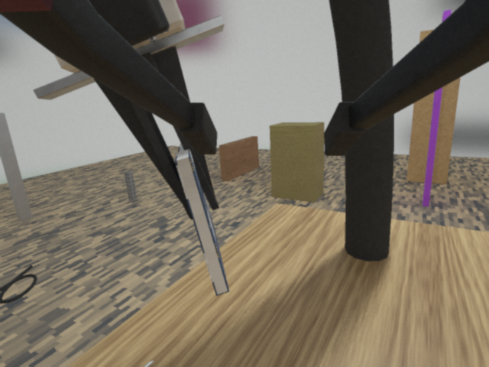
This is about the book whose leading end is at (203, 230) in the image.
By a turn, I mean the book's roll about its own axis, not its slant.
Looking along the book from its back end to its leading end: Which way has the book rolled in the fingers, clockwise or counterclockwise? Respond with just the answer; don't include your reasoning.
counterclockwise
